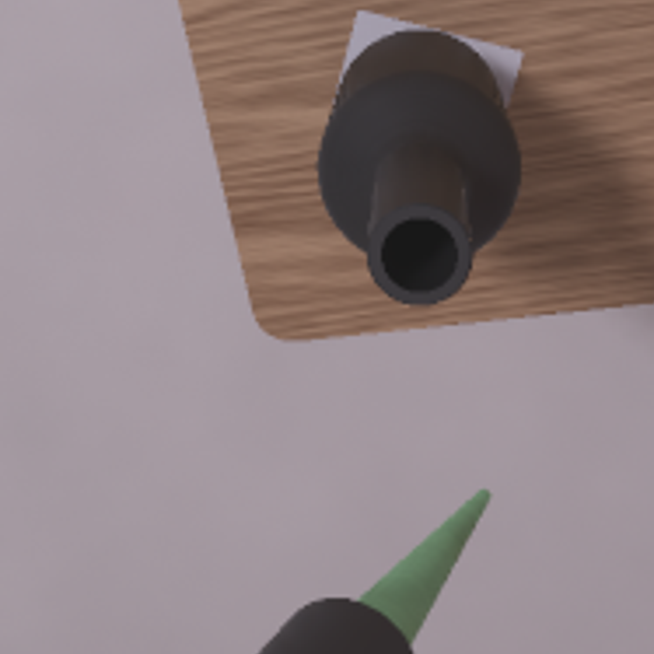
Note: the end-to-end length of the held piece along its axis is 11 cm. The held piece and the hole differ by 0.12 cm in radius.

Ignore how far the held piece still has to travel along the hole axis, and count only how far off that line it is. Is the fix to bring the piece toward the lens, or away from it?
Toward the lens, 23 mm.
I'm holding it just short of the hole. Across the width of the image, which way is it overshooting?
To the right.
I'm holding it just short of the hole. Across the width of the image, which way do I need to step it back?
To the left.
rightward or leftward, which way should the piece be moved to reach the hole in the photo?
leftward
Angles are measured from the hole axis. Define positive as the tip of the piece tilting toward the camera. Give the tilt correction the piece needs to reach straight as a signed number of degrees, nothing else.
2
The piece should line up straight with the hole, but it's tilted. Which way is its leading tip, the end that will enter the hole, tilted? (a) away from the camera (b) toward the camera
a
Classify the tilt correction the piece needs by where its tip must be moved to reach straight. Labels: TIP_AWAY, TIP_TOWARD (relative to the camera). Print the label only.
TIP_TOWARD
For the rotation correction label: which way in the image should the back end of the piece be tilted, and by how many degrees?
Right, 17°
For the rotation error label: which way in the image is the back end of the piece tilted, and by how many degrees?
Left, 17°
